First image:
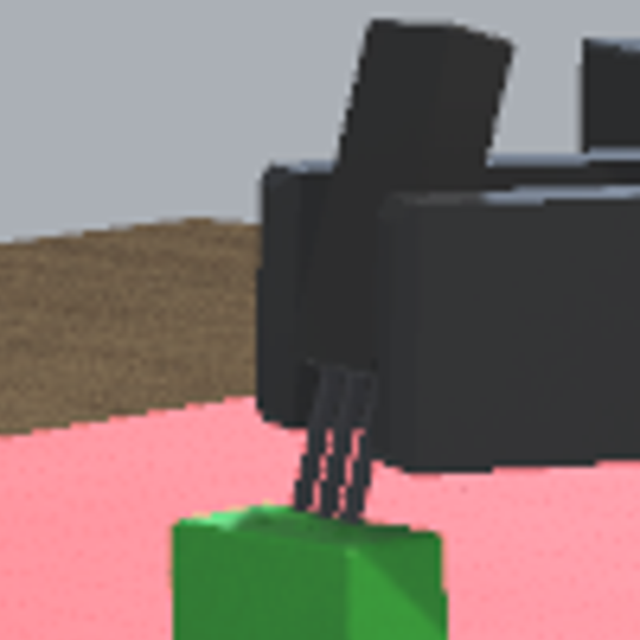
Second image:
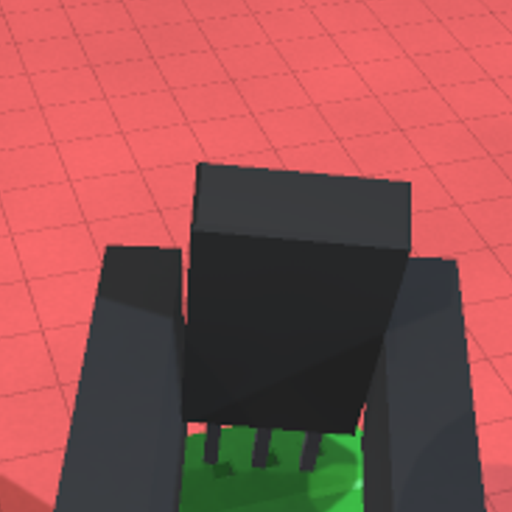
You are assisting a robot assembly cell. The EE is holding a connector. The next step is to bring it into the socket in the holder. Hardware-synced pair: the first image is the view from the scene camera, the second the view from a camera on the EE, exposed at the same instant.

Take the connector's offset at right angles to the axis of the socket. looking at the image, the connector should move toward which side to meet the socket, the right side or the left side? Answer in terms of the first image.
the left side
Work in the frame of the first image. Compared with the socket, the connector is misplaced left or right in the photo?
Right
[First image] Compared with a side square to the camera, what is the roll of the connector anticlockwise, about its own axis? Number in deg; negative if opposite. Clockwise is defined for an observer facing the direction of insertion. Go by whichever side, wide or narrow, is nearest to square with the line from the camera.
27
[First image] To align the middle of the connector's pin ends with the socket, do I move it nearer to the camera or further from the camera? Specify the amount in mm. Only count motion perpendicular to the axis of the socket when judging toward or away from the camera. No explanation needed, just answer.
further, 0.3 mm
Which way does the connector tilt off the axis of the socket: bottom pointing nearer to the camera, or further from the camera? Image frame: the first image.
nearer
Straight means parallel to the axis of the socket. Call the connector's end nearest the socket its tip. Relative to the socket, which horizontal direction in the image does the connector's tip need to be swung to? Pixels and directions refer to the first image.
Right
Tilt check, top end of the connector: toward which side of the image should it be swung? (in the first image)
Left
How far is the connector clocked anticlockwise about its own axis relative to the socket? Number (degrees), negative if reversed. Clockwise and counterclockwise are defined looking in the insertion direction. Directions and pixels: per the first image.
-20
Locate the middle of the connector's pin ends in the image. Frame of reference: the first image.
(324, 517)
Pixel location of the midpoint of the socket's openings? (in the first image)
(307, 525)
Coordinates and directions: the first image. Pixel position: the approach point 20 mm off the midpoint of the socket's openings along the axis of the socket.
(304, 203)
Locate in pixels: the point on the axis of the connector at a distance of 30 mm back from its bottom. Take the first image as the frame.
(438, 44)
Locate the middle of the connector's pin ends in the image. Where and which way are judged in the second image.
(258, 461)
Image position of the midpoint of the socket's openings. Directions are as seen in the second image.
(268, 458)
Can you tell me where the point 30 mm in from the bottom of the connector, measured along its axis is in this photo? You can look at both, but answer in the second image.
(301, 212)
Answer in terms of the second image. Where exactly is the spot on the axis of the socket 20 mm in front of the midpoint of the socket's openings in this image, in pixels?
(280, 240)
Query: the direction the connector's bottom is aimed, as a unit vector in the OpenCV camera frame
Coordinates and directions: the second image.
[-0.09, 0.50, 0.86]
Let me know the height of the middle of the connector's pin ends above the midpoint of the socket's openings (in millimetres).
0.5 mm
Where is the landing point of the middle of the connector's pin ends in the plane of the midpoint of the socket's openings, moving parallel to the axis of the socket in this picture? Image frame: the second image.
(258, 466)
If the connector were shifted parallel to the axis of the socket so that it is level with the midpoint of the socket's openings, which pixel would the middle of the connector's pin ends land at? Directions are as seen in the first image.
(324, 525)
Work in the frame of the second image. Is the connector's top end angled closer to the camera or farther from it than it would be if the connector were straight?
It's angled closer to the camera.
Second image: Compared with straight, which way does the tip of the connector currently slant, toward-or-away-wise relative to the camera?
Away from the camera
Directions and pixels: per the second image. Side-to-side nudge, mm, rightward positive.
0.7 mm
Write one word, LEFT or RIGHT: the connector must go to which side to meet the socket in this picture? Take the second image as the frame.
RIGHT
